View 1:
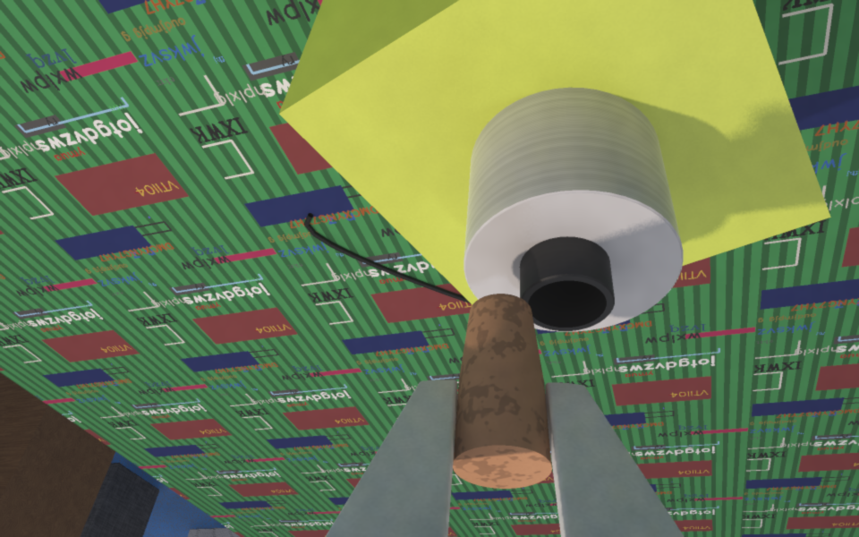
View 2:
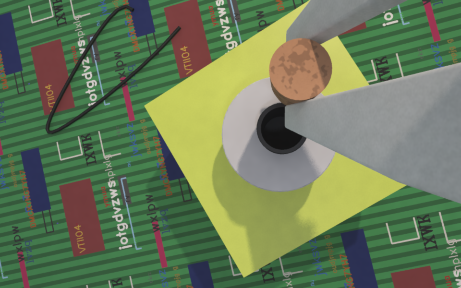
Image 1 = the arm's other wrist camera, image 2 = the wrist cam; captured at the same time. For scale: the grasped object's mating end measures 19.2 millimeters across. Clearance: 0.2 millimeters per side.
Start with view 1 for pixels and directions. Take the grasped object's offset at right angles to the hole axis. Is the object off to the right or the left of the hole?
It's off to the left.
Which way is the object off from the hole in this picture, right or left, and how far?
Left, 16.5 mm
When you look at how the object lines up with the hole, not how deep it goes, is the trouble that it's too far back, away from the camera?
No
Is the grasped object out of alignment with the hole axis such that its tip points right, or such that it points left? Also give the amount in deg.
left, 1°
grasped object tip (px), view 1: (500, 313)
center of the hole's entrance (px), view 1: (566, 305)
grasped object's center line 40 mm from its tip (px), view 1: (501, 466)
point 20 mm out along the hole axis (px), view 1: (571, 372)
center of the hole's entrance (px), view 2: (282, 128)
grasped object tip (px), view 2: (292, 89)
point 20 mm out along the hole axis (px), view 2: (283, 124)
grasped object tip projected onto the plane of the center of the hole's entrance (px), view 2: (291, 91)
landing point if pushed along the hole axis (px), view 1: (500, 293)
